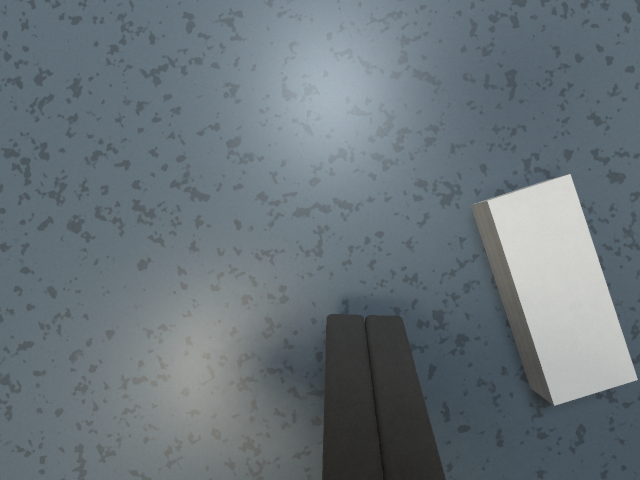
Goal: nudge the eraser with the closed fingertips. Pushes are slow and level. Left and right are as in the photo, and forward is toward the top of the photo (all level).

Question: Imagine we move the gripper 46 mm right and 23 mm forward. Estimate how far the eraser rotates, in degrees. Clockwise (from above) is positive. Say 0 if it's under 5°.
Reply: 19

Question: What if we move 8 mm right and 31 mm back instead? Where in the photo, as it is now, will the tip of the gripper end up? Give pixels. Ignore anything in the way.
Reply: (392, 450)
